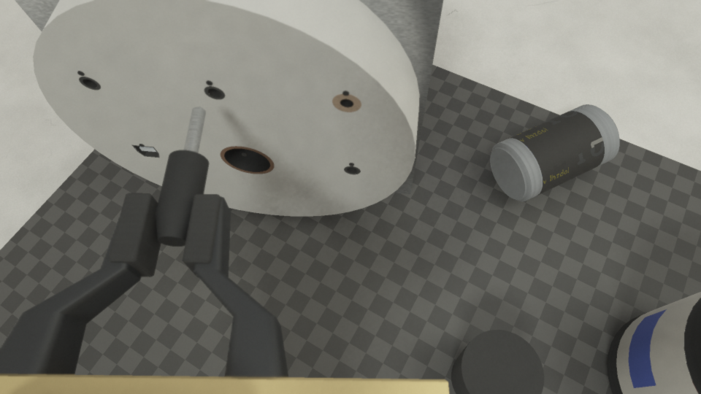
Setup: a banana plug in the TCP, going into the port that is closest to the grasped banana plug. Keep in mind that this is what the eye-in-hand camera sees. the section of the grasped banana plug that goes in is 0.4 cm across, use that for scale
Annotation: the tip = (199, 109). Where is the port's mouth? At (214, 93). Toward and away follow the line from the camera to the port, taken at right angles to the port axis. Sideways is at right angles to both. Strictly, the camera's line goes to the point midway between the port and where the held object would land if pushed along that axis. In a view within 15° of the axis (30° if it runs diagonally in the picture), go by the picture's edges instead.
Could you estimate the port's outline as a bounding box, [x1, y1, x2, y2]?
[207, 88, 221, 97]

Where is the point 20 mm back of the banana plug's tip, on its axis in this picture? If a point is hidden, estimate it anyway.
(187, 166)

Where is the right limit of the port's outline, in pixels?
(221, 95)

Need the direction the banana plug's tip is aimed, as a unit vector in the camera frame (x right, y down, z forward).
[0.01, -0.89, 0.46]

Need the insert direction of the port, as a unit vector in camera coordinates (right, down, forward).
[0.13, -0.89, 0.43]

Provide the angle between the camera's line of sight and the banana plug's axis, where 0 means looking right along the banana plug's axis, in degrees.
54

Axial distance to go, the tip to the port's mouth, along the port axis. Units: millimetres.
9.6 mm

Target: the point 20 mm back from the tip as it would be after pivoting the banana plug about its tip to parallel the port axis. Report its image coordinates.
(180, 167)

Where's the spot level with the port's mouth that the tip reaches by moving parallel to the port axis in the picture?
(207, 84)

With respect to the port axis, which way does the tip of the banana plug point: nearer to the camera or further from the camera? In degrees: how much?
5 degrees further

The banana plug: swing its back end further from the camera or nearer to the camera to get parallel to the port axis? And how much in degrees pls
5 degrees further

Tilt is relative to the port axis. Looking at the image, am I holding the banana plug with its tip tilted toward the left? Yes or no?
Yes

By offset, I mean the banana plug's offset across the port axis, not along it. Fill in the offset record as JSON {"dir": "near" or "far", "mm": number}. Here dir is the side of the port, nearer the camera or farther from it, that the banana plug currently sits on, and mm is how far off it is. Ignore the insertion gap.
{"dir": "near", "mm": 3.1}

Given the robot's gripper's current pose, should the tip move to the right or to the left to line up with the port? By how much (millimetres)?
2.7 mm right

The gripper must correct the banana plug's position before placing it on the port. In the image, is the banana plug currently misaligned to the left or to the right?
To the left

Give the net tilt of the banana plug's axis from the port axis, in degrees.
7
